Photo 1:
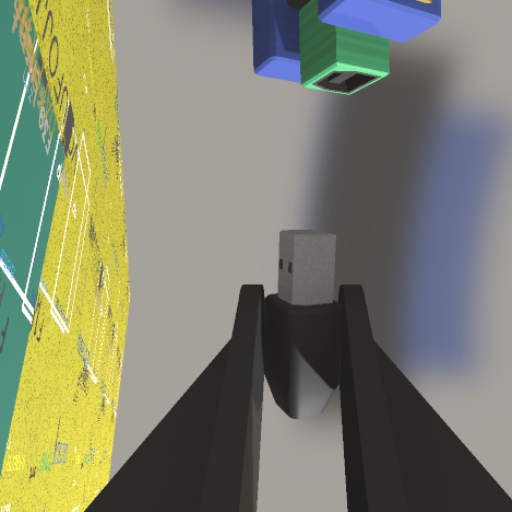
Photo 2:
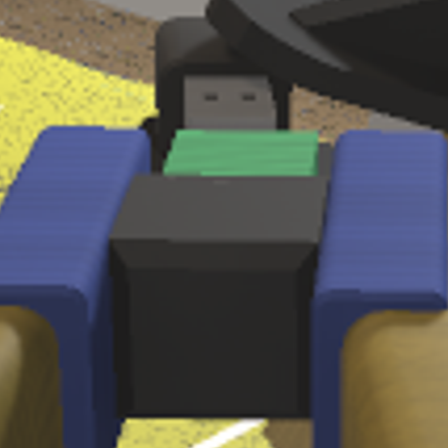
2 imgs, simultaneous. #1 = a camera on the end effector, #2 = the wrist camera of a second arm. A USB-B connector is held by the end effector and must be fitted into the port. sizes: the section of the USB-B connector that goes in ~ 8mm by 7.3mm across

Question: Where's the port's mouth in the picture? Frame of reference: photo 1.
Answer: [343, 81]
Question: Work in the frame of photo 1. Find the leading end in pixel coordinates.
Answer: [305, 231]
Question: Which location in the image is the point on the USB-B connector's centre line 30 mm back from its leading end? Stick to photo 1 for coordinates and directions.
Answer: [299, 395]
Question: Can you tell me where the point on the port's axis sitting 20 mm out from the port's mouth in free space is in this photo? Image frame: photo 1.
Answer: [346, 200]
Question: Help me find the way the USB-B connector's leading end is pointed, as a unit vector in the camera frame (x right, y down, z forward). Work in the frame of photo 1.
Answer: [0.04, -0.98, -0.17]
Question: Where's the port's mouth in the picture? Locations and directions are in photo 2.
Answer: [249, 191]
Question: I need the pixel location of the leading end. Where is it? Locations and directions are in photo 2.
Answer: [233, 155]
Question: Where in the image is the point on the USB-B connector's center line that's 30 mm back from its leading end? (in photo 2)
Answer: [215, 55]
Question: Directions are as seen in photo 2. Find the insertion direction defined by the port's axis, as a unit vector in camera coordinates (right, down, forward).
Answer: [0.00, 0.36, -0.93]
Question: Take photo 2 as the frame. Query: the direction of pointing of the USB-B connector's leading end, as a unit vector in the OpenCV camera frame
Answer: [0.15, 0.37, -0.92]
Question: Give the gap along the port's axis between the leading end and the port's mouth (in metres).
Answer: 0.0251 m
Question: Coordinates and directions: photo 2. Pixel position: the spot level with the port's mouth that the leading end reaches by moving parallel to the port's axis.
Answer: [204, 259]
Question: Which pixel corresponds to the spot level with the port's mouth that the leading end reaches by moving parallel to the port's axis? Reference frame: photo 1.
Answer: [302, 83]
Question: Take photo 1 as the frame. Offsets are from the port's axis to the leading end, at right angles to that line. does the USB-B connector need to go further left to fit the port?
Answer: no
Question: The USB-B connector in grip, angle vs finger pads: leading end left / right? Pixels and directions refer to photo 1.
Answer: right
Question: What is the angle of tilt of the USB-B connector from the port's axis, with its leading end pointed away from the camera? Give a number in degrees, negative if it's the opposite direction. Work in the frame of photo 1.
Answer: -8
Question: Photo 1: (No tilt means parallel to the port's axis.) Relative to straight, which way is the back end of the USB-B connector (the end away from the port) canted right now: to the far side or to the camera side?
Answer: Far side
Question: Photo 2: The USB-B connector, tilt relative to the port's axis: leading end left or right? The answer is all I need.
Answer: right
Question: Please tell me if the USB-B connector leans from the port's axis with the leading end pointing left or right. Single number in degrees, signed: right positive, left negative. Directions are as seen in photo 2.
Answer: 9
